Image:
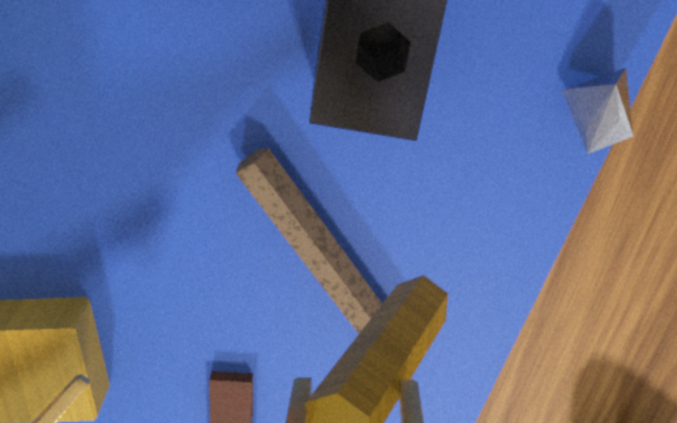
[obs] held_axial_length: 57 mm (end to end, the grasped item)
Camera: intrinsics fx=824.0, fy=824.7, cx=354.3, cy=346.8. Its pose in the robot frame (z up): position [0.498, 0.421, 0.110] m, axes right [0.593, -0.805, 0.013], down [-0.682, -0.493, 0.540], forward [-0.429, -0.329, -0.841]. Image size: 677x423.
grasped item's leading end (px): (421, 302)
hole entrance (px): (383, 52)
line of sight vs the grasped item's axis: 30°

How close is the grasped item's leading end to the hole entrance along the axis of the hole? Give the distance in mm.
Hard to tell when looking along the axis: about 36 to 60 mm. A look from the side would help.
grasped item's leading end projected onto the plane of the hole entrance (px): (409, 224)

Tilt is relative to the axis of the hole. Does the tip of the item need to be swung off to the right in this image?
No.

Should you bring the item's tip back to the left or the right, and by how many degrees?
The left, 20°

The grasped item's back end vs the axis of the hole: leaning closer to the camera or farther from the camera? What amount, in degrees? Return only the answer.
closer, 8°

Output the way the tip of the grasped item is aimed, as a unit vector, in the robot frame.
[0.17, -0.33, -0.93]

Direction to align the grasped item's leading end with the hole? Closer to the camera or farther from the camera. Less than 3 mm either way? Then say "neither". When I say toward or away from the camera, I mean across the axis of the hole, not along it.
closer

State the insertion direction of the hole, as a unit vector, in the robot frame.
[0.00, 0.00, -1.00]

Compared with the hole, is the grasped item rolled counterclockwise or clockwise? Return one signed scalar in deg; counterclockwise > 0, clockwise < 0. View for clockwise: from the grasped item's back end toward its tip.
9

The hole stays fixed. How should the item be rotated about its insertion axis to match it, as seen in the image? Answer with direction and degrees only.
clockwise 9 degrees

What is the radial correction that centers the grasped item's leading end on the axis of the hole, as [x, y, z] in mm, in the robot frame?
[34.2, 35.7, 0.0]

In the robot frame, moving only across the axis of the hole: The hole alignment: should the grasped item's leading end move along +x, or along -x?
+x
